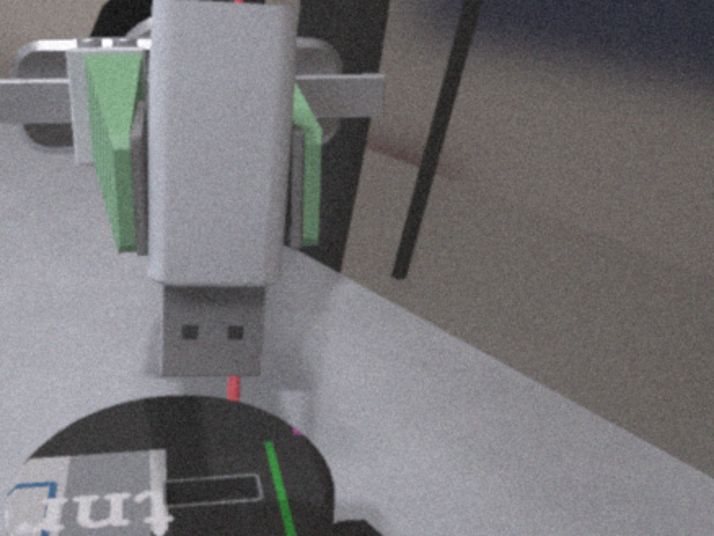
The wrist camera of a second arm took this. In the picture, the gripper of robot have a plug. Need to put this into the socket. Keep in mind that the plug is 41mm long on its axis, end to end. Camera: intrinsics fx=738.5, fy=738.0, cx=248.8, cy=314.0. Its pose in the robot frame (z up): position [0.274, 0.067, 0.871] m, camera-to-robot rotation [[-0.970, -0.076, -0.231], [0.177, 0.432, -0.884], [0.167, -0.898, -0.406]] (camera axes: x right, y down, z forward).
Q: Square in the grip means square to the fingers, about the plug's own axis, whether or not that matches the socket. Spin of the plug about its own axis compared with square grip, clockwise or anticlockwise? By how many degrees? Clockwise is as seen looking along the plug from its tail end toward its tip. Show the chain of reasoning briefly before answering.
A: Across its tip, its midline runs from (160, 369) to (258, 369)
Square in the fingers, that would run from (160, 369) to (258, 369)
So it's rolled about 0°
=> 0°
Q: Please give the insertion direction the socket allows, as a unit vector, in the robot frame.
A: [-0.16, 0.00, -0.99]
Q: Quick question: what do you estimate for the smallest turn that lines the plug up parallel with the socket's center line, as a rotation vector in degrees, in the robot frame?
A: [-5, 4, 1]
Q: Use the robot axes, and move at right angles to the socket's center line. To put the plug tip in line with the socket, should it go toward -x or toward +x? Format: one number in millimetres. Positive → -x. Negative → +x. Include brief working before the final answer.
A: Move to the right ≈ 0.0 mm, along [-0.98, 0.12, 0.16]
Move further from the camera ≈ 0.1 mm, along [-0.12, -0.99, 0.02]
x: 0.0 × -0.98 + 0.1 × -0.12 = 0.0 mm
=> 0.0
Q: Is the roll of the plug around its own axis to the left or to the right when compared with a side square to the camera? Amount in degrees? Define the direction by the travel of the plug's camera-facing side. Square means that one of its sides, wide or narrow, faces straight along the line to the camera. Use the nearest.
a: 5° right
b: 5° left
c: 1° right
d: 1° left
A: a
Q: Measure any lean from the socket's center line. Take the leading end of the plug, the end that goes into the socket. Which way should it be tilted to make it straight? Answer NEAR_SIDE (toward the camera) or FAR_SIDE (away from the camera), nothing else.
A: FAR_SIDE
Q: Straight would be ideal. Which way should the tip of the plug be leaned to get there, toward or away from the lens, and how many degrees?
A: Away from the lens, 5°
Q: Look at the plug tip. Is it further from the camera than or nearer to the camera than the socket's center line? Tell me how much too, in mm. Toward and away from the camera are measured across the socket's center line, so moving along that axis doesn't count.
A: 0.1 mm nearer
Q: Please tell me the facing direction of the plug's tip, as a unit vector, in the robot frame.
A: [-0.10, 0.09, -0.99]
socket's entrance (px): (212, 490)
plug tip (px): (209, 369)
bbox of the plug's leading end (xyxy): [160, 361, 261, 377]
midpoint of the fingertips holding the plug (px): (219, 195)
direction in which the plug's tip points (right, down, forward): [-0.05, 0.94, 0.35]
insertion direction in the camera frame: [0.00, 0.90, 0.44]
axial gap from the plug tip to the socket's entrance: 18.6 mm
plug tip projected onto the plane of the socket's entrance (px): (212, 490)
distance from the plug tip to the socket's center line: 0.1 mm
